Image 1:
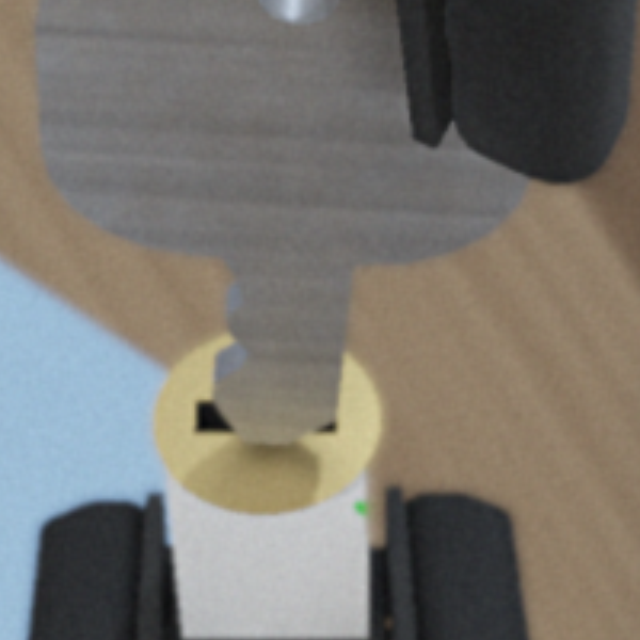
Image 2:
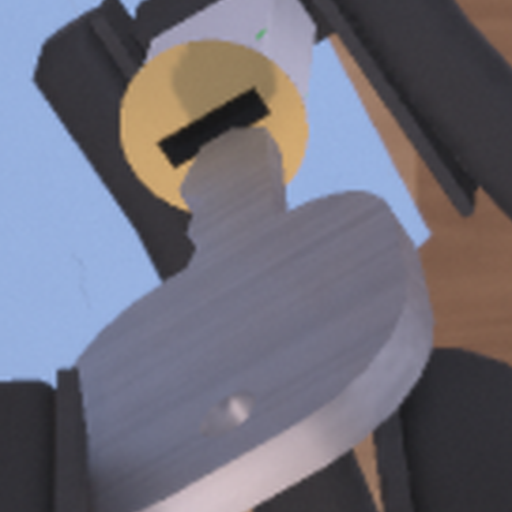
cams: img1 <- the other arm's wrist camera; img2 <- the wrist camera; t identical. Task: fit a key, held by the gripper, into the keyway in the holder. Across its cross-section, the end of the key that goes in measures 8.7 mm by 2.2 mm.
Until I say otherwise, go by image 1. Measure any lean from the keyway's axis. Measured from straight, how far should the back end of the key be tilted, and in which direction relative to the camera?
5°, away from the camera

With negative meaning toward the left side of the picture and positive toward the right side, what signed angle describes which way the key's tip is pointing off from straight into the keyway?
-4°

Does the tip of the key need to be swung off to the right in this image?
Yes.

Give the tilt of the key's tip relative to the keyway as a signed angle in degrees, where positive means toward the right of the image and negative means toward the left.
-4°

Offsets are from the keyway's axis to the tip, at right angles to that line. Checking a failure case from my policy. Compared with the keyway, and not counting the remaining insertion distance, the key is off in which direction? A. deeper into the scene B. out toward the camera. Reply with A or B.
B

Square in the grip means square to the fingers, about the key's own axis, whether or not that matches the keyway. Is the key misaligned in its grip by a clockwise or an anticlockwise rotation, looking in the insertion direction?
Anticlockwise
